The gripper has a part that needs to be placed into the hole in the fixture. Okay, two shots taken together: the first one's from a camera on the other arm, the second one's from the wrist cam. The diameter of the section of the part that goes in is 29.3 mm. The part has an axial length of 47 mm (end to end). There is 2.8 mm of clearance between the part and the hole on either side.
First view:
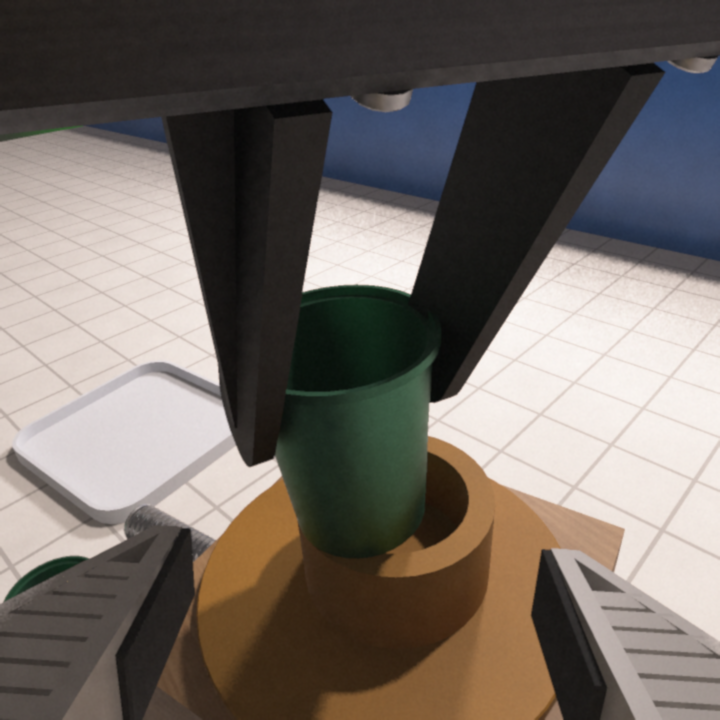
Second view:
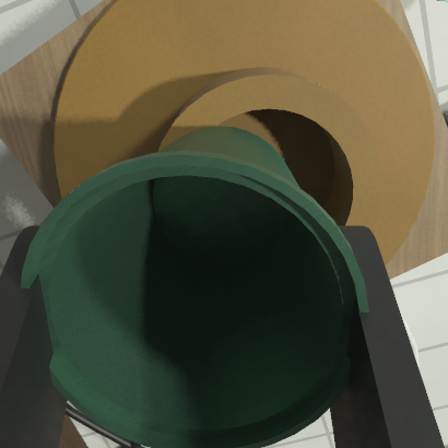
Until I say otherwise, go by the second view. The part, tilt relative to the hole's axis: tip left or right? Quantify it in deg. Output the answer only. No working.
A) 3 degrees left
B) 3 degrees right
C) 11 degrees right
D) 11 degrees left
B
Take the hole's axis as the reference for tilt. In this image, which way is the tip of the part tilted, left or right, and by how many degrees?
Right, 3 degrees
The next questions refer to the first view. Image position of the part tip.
(360, 505)
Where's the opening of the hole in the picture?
(394, 494)
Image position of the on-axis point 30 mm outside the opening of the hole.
(390, 389)
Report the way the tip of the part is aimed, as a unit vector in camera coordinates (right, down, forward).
[0.11, 0.84, 0.54]
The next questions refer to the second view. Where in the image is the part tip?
(221, 201)
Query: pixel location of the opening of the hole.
(265, 199)
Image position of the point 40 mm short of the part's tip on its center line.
(197, 299)
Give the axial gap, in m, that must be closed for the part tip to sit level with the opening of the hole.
0.001 m
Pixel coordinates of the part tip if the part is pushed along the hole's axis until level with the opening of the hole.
(221, 199)
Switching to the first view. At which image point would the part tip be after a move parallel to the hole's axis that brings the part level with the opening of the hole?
(360, 508)
